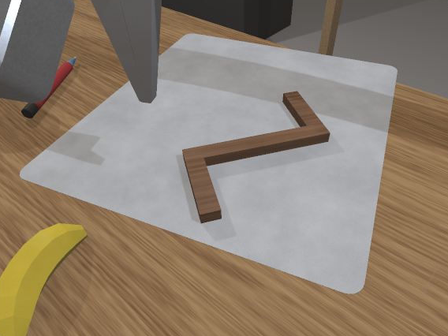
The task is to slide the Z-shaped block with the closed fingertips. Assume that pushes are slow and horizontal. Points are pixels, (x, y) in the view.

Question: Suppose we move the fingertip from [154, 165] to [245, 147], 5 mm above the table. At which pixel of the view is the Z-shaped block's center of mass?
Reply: [257, 145]

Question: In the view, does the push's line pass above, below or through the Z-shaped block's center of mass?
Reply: Through it

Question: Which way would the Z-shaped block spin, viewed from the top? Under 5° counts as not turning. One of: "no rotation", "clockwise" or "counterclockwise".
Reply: no rotation
